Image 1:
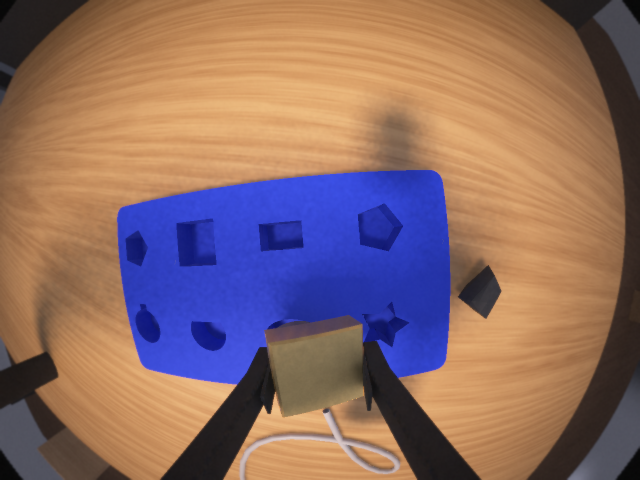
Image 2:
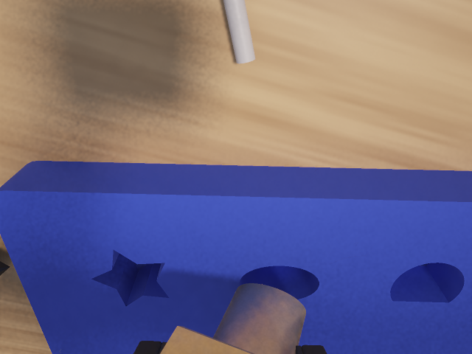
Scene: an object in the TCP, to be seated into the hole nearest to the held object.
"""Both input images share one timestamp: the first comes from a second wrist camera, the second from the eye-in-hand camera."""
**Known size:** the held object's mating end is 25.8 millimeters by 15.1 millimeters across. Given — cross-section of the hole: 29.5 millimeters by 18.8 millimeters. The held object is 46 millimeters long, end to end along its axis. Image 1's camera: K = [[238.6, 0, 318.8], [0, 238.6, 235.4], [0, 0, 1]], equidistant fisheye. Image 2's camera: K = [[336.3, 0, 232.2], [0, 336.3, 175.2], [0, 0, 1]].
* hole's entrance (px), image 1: [290, 334]
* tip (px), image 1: [295, 333]
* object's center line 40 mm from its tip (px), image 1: [317, 369]
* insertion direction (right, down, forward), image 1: [0.03, 0.00, 1.00]
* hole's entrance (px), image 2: [279, 284]
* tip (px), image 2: [270, 301]
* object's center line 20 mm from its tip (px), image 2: [252, 350]
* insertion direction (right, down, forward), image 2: [0.02, -0.51, 0.86]
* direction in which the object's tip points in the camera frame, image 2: [0.37, -0.45, 0.81]
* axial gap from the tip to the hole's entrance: 5.8 mm
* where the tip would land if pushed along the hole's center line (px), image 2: [269, 288]
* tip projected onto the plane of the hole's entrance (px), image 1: [296, 329]
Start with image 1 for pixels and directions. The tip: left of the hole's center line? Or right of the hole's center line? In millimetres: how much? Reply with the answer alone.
right, 2.2 mm
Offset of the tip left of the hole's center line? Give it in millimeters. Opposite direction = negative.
-2.2
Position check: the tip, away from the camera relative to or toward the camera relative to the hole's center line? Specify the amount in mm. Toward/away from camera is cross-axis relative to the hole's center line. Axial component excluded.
toward, 3.8 mm
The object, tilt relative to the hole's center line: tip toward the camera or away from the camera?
away
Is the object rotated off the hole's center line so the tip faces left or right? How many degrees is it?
left, 19 deg
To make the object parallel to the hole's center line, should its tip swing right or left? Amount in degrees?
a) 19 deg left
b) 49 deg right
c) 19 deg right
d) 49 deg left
c
